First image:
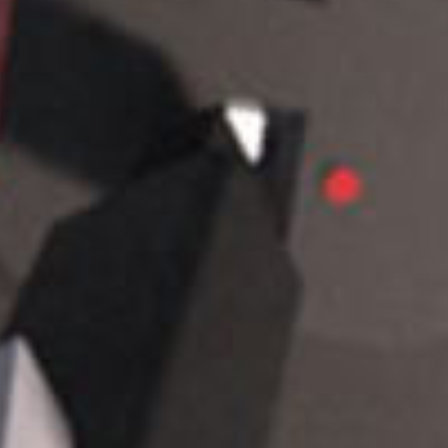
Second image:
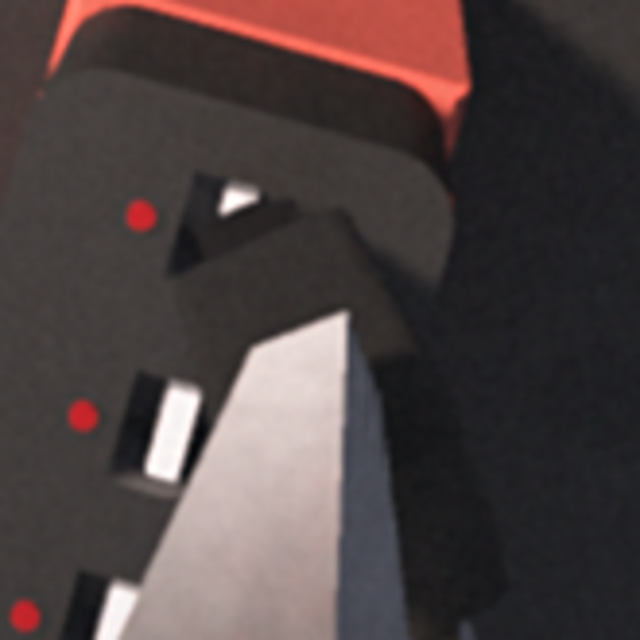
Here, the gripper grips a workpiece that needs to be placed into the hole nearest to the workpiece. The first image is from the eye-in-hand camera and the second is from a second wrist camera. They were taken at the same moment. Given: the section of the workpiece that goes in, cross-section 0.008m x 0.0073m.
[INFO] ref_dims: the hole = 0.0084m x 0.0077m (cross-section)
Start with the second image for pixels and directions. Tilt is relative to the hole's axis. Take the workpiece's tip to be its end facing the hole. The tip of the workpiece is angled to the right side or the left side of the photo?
It is angled to the left side.
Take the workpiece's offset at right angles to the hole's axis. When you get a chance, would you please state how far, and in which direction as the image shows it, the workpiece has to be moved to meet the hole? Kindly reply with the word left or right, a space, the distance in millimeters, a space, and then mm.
left 2.4 mm
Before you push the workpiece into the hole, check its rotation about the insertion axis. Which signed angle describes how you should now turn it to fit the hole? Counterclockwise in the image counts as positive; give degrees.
-37°
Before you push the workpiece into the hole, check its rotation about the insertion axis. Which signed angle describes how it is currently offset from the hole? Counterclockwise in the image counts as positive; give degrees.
+37°
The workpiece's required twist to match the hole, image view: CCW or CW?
CW
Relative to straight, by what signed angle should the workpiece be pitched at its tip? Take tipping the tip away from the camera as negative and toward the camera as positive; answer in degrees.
+4°
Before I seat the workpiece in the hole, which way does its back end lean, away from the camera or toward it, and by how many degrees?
Toward the camera, by 4 degrees.
